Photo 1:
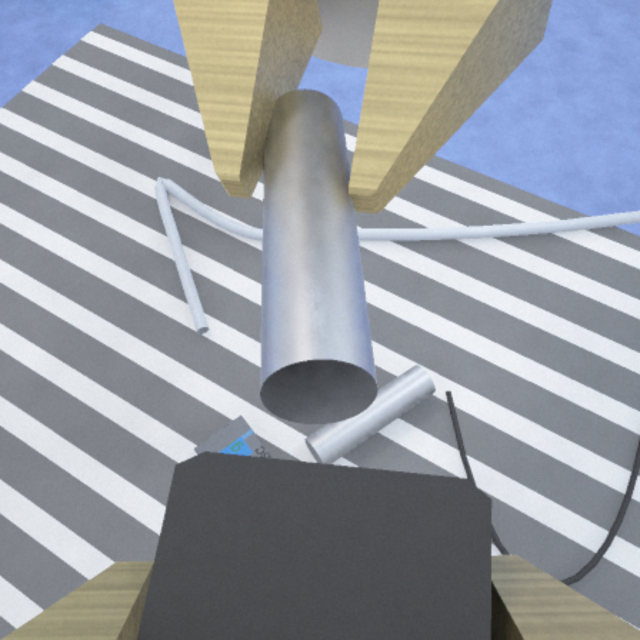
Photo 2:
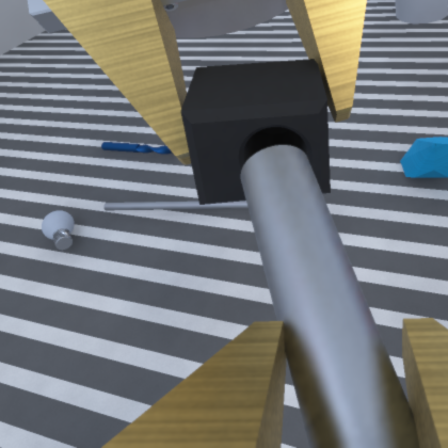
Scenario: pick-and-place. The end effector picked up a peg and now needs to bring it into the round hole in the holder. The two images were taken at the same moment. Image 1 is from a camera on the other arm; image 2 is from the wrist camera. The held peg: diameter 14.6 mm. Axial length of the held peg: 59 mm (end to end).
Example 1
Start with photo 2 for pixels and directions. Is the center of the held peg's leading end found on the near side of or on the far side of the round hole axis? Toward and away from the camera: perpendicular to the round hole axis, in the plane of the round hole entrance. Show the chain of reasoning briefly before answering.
Photo 2: leading end at (275, 171), round hole at (275, 157)
Photo 1: leading end at (318, 394), round hole at (311, 480)
Let g be the gap along the axis, d the offset away from photo 2's camera, and s the offset to the right in photo 2
s ≈ -0.2 mm
In photo 2 it looks 2.9 mm out along the axis: 0.53 g + 0.85 d = 2.9
In photo 1 it looks 10.4 mm out along the axis: 0.98 g - 0.17 d - 0.04 s = 10.4
Solving: g = 10.1 mm, d = -2.9 mm
Answer: near side
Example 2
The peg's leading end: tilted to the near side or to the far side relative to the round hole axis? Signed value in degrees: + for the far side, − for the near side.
-13
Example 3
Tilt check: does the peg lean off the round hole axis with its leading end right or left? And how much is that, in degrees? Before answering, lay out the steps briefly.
Leading end at (275, 171)
50 mm back along its center line: (363, 434)
If it were straight, that would be at (282, 409)
The difference has a component of 84.8 px right
At about 7.97 px/mm, that's 84.8 / 7.97 = 10.6 mm
Its rear end leans asin(10.6 / 50) = 12° that way, so its leading end points left
Answer: 12° left
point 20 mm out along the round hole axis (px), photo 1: (330, 330)
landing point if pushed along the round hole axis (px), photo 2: (274, 146)
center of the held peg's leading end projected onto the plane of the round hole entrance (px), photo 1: (308, 475)
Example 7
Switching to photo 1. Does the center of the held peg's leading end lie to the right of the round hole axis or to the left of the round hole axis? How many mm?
0.5 mm left
